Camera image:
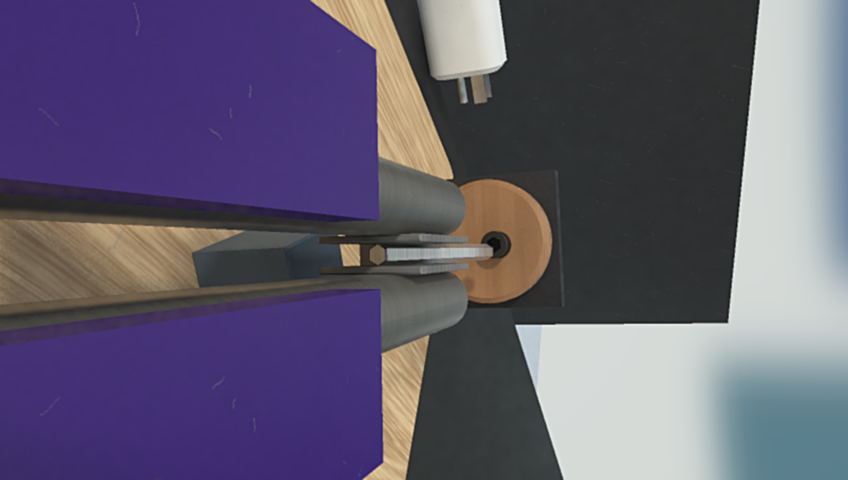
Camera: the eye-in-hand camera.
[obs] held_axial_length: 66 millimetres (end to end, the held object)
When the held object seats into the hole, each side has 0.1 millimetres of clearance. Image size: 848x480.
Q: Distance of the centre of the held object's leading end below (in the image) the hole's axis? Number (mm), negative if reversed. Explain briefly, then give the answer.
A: Tip at (486, 251), hole at (493, 244)
Gap along the axis ≈ 9.9 mm
Pushed straight in, it lands at (493, 251)
Its miss has a component of 7.0 px down in the image
Scale that way ≈ 3.14 px/mm
Offset = 7.0 / 3.14 = 2.2 mm
Final answer: +2.2
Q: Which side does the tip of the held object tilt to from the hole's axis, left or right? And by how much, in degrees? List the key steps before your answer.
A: Tip at (486, 251)
50 mm back along its center line: (412, 253)
If it were straight, that would be at (433, 252)
The difference has a component of 21.5 px left
At about 4.11 px/mm, that's 21.5 / 4.11 = 5.2 mm
Its back end leans asin(5.2 / 50) = 6° that way, so its tip points right
Final answer: 6° right
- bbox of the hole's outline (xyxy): [486, 237, 500, 252]
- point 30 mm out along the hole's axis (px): (468, 244)
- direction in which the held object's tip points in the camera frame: [0.43, 0.01, 0.90]
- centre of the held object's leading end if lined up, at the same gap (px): (486, 244)
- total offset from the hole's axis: 2.2 mm
